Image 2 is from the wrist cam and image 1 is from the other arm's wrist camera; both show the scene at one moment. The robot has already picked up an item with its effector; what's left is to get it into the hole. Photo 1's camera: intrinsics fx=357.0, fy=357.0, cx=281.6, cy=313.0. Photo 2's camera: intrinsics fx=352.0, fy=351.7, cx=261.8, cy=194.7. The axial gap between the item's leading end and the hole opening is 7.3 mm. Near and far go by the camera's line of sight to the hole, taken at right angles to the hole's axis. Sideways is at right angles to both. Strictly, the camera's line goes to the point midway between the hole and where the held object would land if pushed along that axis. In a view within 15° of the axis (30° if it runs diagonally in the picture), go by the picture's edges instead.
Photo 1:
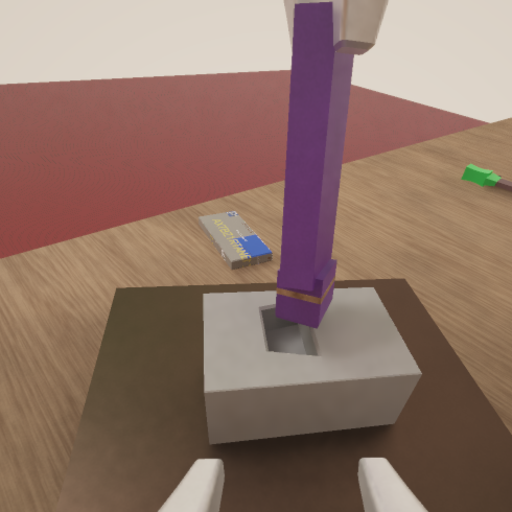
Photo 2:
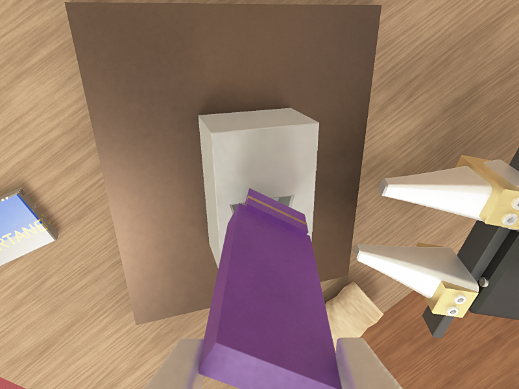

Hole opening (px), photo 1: (287, 326)
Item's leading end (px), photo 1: (304, 310)
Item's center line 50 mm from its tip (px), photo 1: (318, 153)
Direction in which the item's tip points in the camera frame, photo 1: [-0.06, 0.92, 0.40]
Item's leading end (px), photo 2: (268, 214)
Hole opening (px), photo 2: (263, 217)
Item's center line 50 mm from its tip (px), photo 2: (270, 292)
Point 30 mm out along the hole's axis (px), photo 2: (288, 254)
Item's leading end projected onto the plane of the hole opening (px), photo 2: (263, 206)
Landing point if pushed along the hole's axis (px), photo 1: (301, 325)
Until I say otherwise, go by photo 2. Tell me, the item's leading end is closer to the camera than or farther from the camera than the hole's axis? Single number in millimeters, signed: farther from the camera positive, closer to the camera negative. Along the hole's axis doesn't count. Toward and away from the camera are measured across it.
-4.5
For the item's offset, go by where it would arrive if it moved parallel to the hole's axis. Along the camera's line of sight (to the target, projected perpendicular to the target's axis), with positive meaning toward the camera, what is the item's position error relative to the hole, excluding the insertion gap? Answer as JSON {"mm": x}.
{"mm": 4.5}
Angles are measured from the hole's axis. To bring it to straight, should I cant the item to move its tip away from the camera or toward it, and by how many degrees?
Tip toward the camera, 11.2°
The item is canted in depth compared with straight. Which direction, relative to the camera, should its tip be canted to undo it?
Toward the camera
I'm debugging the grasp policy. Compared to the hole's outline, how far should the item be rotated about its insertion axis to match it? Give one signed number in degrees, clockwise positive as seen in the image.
-28.0°
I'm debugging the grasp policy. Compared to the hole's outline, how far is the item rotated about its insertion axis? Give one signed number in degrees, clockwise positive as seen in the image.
28.0°
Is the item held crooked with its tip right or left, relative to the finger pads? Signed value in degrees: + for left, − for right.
0.0
